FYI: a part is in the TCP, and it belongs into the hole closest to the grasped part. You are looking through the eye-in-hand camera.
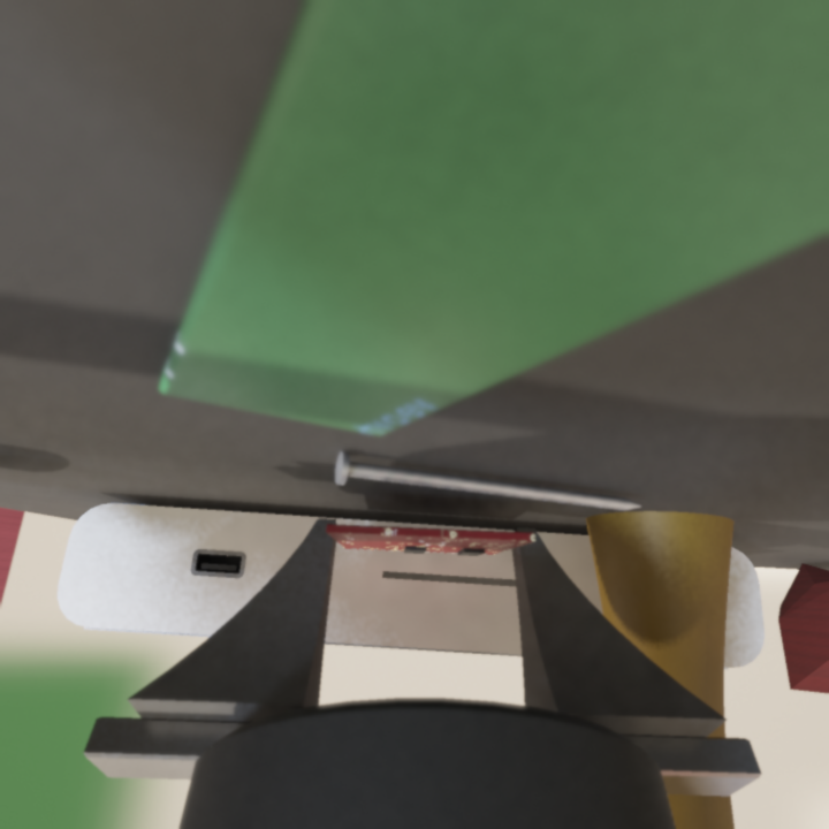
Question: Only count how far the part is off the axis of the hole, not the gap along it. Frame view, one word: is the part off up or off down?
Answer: up
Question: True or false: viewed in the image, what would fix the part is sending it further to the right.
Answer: True
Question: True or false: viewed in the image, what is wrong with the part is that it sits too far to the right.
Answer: False
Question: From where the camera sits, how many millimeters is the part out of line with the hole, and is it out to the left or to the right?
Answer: 10 mm, to the left
